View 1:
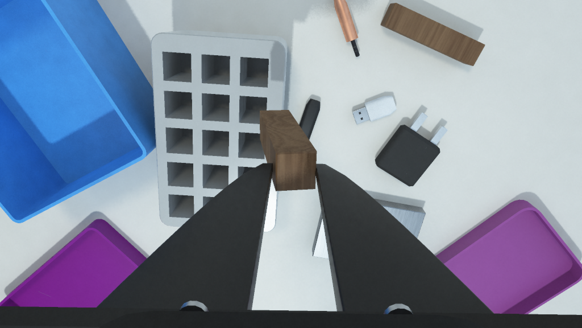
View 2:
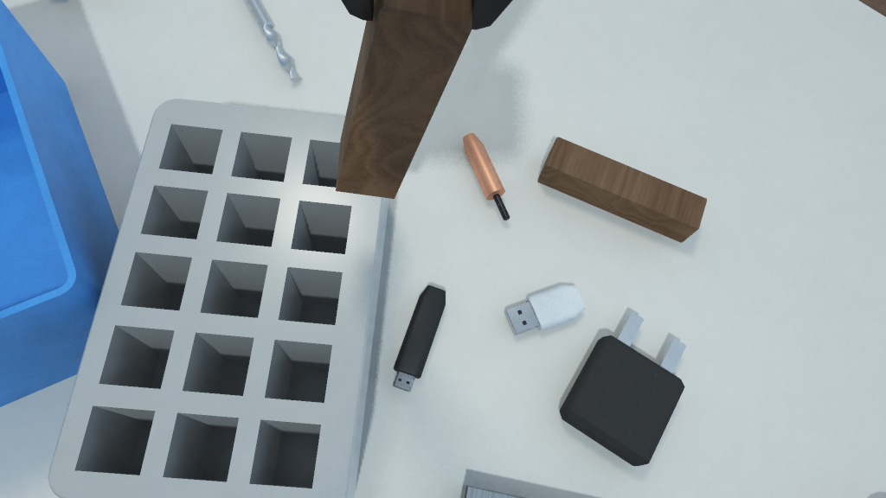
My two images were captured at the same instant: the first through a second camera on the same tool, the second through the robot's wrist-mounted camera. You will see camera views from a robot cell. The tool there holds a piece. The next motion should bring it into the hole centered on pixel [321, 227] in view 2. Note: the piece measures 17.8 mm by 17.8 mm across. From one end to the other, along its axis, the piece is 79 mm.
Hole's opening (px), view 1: (252, 110)
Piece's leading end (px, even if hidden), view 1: (274, 124)
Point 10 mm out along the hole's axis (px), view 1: (251, 113)
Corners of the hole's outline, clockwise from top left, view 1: (239, 95), (267, 97), (266, 124), (238, 122)
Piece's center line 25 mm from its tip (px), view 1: (279, 135)
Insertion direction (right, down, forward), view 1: [0.01, -0.34, 0.94]
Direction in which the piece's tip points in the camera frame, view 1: [-0.16, -0.35, 0.92]
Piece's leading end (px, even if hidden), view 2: (366, 169)
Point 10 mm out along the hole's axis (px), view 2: (319, 215)
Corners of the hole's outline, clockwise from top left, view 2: (299, 200), (351, 206), (345, 254), (290, 248)
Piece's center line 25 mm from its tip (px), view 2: (380, 127)
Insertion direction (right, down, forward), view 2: [-0.10, 0.37, 0.93]
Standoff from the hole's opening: 43.7 mm
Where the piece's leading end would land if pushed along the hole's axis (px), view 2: (369, 226)
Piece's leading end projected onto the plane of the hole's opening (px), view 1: (277, 108)

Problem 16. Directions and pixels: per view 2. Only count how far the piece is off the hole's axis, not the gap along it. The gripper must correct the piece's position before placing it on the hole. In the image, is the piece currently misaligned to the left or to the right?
To the right

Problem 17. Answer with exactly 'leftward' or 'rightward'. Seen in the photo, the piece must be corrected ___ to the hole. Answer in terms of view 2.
leftward

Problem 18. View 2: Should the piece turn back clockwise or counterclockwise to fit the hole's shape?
clockwise

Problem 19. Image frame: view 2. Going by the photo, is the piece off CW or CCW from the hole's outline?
It's off 3° CCW.

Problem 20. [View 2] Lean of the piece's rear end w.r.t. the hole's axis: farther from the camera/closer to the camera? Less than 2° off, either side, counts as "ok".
Closer

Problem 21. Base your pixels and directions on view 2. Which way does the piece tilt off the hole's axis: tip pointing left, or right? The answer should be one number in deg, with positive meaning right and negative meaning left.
-9

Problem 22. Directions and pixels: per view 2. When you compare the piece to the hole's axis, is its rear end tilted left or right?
Right

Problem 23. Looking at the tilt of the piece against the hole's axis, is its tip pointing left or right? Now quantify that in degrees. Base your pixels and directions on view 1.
10° left
